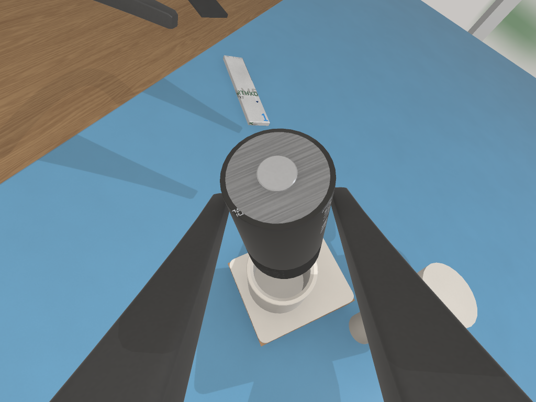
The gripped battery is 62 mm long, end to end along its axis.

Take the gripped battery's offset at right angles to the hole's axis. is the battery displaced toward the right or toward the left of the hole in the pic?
toward the left
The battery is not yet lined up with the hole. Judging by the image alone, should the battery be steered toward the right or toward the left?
Toward the right
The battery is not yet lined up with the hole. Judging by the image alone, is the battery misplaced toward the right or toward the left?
Toward the left
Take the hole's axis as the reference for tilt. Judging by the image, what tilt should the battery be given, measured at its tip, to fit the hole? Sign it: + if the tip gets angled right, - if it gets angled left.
-6°
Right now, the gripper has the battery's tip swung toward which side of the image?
Right
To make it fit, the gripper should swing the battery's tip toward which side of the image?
Left
